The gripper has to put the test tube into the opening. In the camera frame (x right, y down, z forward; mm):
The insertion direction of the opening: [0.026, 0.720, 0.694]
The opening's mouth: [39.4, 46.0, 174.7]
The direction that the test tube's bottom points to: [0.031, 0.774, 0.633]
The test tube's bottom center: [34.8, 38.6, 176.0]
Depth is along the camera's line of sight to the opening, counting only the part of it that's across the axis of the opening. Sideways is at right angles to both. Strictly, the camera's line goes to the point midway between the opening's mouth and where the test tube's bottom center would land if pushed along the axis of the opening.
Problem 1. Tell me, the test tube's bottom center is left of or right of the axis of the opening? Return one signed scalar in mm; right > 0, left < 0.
-6.2
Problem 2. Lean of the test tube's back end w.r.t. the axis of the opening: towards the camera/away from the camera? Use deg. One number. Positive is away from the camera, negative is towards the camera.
4
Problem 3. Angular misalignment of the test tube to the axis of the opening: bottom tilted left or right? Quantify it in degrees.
Right, 2 degrees
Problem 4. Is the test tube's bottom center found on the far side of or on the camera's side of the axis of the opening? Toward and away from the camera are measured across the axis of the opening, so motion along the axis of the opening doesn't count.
Far side
